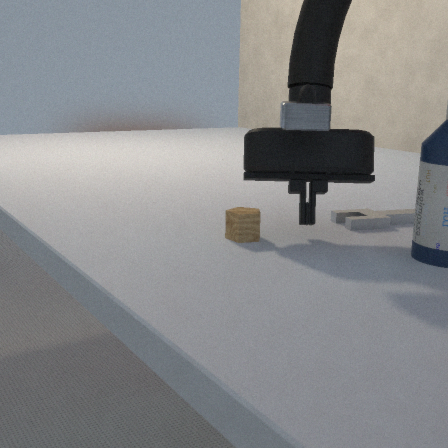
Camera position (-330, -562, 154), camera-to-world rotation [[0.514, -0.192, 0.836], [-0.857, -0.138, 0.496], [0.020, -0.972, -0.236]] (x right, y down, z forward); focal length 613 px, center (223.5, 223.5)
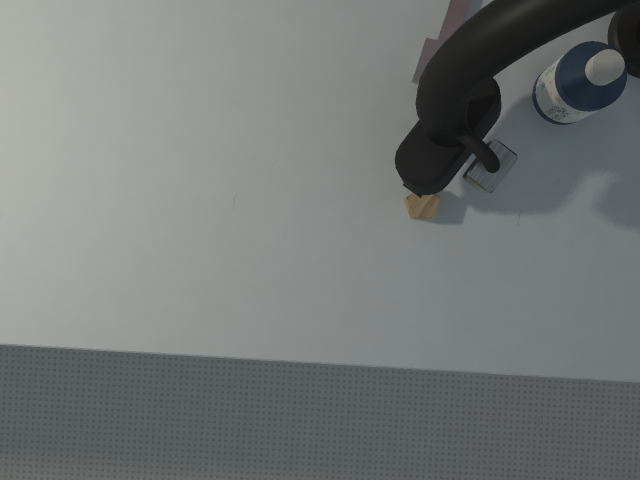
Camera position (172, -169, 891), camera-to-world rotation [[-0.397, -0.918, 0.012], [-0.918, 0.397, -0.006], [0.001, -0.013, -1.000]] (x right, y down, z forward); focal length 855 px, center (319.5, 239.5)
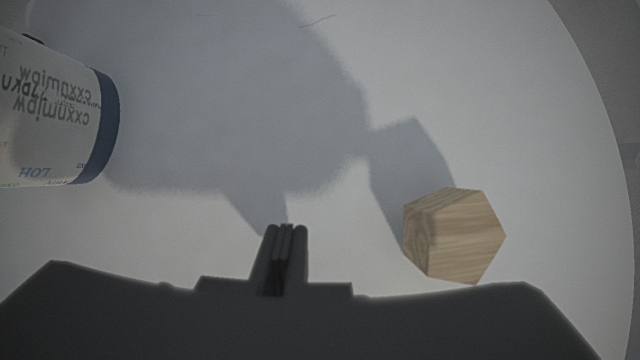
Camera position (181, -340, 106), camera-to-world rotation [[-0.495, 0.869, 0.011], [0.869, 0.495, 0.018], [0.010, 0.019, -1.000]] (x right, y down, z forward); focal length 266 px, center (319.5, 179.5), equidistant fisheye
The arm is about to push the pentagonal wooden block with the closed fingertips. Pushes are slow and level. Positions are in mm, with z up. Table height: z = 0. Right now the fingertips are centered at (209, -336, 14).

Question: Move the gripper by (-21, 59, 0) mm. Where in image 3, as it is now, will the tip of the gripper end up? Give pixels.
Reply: (448, 270)

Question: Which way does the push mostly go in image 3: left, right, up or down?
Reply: right

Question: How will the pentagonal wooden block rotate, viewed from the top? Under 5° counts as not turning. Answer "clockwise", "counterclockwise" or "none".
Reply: counterclockwise
